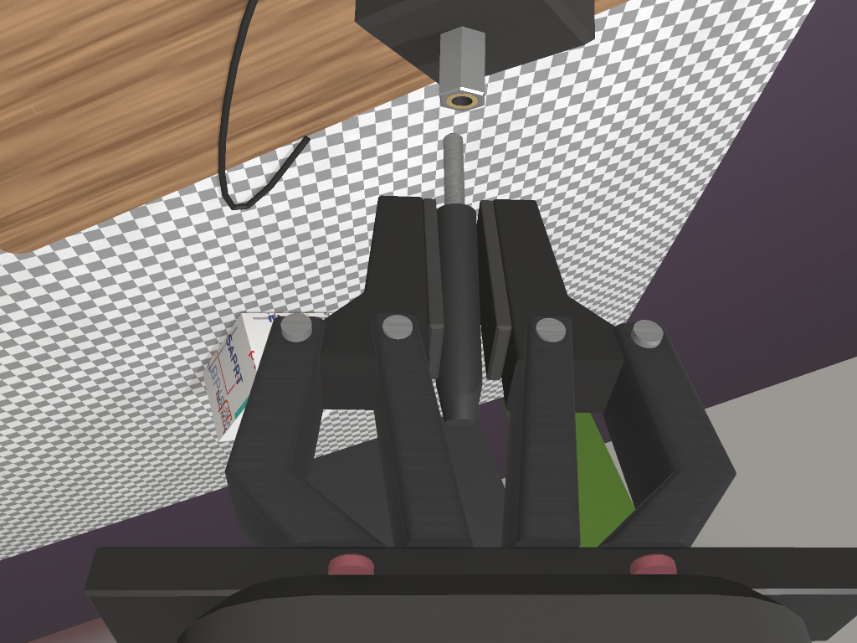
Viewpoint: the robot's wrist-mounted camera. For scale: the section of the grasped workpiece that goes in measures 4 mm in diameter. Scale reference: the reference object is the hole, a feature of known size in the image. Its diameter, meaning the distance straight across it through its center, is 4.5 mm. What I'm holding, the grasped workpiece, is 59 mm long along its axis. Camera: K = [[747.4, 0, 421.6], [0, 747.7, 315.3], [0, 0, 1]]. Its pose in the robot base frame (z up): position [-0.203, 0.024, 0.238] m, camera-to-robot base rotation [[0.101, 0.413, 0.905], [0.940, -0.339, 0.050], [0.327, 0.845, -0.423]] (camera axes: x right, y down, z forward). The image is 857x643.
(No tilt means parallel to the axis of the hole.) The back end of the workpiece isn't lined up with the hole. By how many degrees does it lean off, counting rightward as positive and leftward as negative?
+2°

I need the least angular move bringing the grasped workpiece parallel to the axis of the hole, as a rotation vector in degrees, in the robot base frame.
[3, 11, 4]

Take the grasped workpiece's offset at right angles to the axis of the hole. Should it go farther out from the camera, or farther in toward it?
Farther out from the camera, 4 mm.

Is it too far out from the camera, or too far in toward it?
Too far in toward the camera, 4 mm.

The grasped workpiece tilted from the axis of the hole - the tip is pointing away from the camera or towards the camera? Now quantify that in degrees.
away, 12°

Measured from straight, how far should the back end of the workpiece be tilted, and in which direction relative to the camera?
12°, away from the camera

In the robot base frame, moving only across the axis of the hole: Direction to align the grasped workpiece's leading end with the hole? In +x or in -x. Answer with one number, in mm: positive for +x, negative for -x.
4

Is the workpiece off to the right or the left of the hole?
It's off to the left.

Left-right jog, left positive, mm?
-2 mm
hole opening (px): (461, 101)
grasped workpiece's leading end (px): (453, 137)
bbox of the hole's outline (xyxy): [451, 96, 472, 106]
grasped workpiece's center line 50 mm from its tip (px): (458, 371)
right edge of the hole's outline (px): (472, 101)
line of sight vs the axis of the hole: 63°
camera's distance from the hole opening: 16.4 cm
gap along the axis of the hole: 10 mm
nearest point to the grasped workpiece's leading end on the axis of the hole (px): (461, 145)
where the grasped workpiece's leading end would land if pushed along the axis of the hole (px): (454, 92)
